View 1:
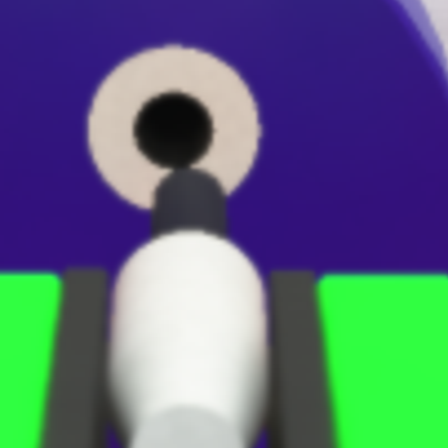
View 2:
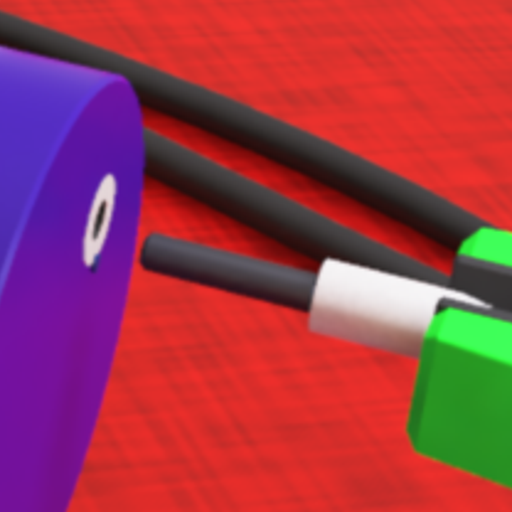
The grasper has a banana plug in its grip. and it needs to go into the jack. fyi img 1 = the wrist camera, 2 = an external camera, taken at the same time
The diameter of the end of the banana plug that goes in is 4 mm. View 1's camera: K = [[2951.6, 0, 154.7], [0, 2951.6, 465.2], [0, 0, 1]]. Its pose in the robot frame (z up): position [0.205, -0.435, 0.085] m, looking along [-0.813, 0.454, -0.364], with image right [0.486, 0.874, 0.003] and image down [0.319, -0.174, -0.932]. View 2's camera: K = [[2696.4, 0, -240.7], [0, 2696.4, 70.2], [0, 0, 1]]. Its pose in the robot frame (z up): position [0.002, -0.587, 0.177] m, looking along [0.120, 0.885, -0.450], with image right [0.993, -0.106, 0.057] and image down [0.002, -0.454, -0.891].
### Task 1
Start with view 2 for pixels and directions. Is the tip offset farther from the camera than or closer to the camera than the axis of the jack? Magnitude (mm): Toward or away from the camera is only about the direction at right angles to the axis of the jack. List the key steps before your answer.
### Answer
View 2: tip at (143, 249), jack at (99, 219)
View 1: tip at (189, 200), jack at (173, 130)
Let g be the gap along the axis, d the offset away from view 2's camera, and s the offset downward in view 2
s ≈ 1.8 mm
In view 2 it looks 5.0 mm out along the axis: 0.98 g + 0.21 d = 5.0
In view 1 it looks 0.9 mm across the axis (right is positive): 0.88 d - 0.48 s = 0.9
Solving: g = 4.7 mm, d = 2.0 mm
=> Farther, 2.0 mm

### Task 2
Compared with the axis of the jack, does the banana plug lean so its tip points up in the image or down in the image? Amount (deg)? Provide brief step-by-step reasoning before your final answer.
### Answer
Tip at (143, 249)
20 mm back along its center line: (338, 300)
If it were straight, that would be at (338, 300)
The difference has a component of 0.0 px up in the image
At about 10.18 px/mm, that's 0.0 / 10.18 = 0.0 mm
Its rear end leans asin(0.0 / 20) = 0° that way
=> 0°

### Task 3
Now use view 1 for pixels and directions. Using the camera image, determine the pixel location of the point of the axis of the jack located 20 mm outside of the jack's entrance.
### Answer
(170, 237)

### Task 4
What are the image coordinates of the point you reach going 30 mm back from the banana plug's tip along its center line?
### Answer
(188, 390)

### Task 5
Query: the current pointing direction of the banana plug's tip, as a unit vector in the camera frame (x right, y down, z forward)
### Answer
[0.01, -0.36, 0.93]

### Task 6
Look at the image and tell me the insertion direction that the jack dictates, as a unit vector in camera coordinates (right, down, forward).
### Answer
[0.01, -0.36, 0.93]

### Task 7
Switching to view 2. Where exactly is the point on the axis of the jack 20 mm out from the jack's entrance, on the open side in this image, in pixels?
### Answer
(293, 270)

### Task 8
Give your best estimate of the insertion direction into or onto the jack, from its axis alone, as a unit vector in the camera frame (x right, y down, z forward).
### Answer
[-0.91, -0.23, 0.34]

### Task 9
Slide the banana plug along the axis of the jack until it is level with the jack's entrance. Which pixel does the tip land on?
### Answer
(98, 238)

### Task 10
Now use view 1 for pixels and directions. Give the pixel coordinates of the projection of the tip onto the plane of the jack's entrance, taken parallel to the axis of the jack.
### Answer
(189, 176)
